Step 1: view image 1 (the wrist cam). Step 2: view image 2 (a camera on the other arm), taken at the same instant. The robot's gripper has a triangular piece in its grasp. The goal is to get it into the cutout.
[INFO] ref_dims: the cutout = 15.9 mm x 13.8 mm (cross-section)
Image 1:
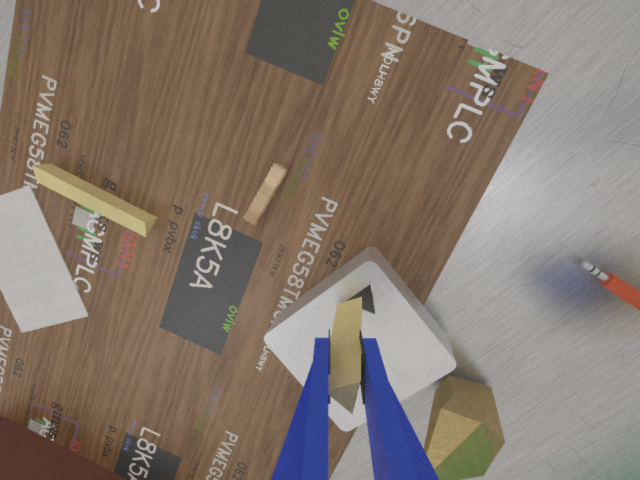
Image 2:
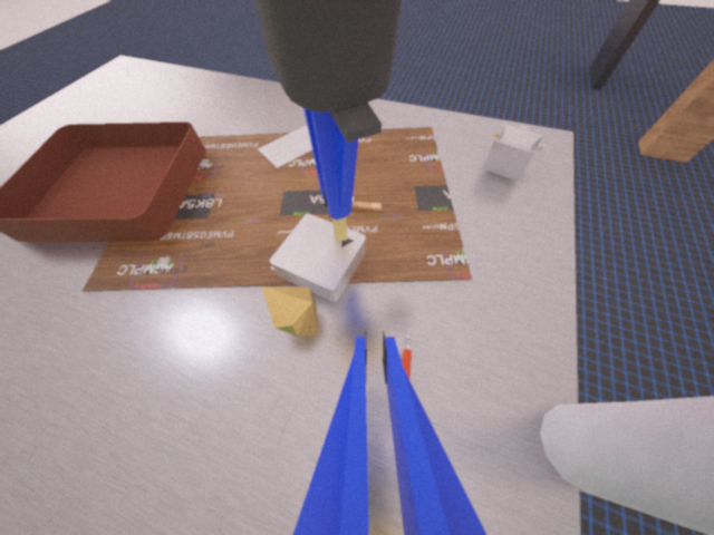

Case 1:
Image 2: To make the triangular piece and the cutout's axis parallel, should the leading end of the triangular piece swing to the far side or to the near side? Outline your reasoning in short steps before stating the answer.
If it were straight, the triangular piece would be seen about 38° from end-on
It's seen about 36° from end-on
Its rear end leans 38 - 36 = 2° to the near side, so its leading end points to the far side
So: Near side
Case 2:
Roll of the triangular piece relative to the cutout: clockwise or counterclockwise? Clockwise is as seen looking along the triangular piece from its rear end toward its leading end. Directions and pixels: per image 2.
Clockwise
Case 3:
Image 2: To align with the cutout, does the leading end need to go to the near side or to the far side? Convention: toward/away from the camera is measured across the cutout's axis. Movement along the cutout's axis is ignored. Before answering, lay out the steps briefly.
Image 2: leading end at [340, 237], cutout at [345, 241]
Image 1: leading end at [351, 306], cutout at [363, 300]
Let g be the gap along the axis, d the offset away from image 2's camera, and s the offset to the right in image 2
s ≈ -4.8 mm
In image 2 it looks 3.8 mm out along the axis: 0.6 g + 0.8 d + 0.01 s = 3.8
In image 1 it looks -5.2 mm across the axis (right is positive): -0.98 d + 0.19 s = -5.2
Solving: g = 0.6 mm, d = 4.4 mm
So: Near side
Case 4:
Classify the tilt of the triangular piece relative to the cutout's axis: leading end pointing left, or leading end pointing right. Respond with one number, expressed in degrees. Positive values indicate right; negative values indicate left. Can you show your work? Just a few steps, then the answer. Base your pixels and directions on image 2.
Leading end at [340, 237]
20 mm back along its center line: [339, 225]
If it were straight, that would be at [338, 225]
The difference has a component of 0.6 px right
At about 1.05 px/mm, that's 0.6 / 1.05 = 0.6 mm
Its rear end leans asin(0.6 / 20) = 2° that way, so its leading end points left
So: -2
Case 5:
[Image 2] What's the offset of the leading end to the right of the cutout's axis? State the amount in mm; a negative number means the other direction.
-4.8
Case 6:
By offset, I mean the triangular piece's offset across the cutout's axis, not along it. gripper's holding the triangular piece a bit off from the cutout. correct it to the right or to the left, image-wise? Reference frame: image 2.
to the right
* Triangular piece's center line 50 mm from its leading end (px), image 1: [347, 361]
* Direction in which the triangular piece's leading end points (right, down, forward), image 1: [0.11, -0.24, 0.97]
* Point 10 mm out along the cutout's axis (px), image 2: [344, 234]
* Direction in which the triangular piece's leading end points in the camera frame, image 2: [0.00, 0.49, 0.87]
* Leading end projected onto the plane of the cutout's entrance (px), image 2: [340, 238]
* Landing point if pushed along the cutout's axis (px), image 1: [351, 306]
